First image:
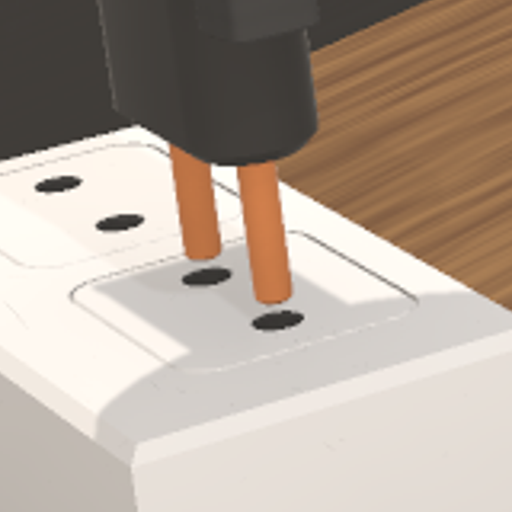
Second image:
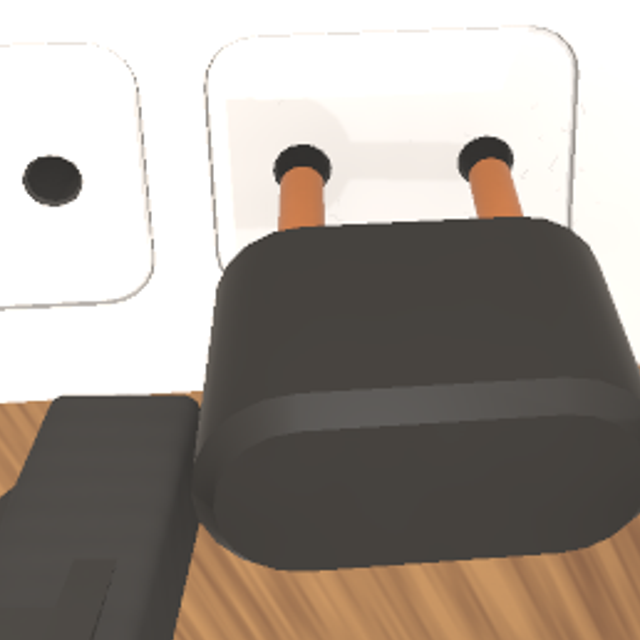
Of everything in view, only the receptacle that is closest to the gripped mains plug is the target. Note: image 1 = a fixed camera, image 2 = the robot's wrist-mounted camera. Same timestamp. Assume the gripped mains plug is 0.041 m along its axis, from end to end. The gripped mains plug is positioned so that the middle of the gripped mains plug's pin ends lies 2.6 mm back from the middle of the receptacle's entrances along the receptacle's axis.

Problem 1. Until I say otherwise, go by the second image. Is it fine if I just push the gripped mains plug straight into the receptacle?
Yes. It's lined up and straight, so push it straight in.
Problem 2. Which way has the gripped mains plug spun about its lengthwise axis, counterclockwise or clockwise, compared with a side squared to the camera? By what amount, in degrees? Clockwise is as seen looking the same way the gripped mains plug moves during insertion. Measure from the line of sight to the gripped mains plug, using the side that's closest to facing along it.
6° clockwise
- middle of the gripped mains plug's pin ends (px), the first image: (238, 277)
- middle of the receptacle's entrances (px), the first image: (241, 298)
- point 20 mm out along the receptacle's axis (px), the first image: (218, 135)
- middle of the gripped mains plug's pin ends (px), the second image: (396, 178)
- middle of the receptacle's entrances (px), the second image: (394, 165)
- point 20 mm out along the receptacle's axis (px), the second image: (408, 282)
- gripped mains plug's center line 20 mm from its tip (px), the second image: (411, 301)
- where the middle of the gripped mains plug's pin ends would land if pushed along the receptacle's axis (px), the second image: (394, 165)
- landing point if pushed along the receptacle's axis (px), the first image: (241, 298)
